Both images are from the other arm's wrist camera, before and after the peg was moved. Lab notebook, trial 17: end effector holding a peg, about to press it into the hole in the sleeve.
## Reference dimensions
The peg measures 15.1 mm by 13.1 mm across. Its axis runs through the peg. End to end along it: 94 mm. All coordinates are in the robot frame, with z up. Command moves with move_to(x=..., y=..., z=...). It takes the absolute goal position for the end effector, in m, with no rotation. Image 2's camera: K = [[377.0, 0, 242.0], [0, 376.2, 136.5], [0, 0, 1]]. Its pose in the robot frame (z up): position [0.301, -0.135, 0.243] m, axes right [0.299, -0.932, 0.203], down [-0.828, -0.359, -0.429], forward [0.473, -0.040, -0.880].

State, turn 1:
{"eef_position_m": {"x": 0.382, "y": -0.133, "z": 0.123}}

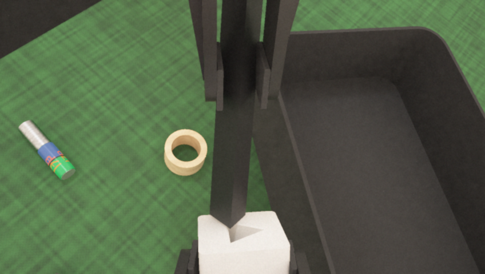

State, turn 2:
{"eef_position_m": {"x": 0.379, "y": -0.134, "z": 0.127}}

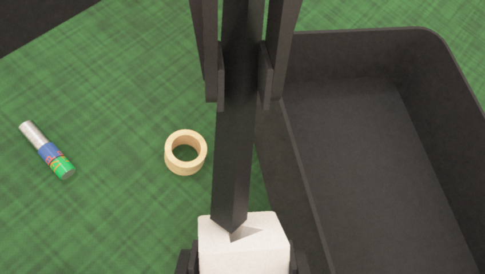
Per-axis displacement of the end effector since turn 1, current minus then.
{"x": -0.003, "y": -0.001, "z": 0.004}
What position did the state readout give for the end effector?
{"x": 0.379, "y": -0.134, "z": 0.127}
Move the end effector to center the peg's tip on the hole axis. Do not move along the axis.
move_to(x=0.379, y=-0.138, z=0.130)
